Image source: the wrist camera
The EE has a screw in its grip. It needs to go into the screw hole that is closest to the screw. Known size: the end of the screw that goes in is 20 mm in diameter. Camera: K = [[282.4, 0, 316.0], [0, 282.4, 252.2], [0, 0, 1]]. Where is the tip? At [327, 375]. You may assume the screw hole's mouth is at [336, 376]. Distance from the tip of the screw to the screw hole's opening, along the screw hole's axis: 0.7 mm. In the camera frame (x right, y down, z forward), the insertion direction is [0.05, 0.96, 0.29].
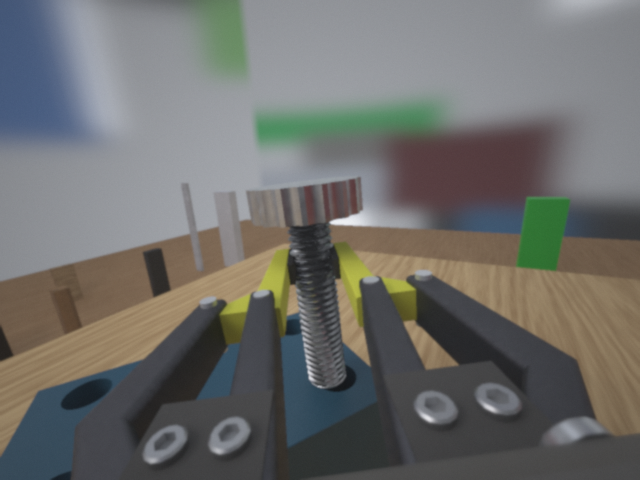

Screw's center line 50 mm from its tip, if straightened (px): [322, 287]
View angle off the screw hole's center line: 50°
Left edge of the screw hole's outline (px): [315, 377]
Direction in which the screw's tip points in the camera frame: [0.11, 0.95, 0.29]

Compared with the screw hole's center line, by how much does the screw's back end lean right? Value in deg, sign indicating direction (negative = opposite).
-3

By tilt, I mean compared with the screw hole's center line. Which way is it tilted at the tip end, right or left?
right
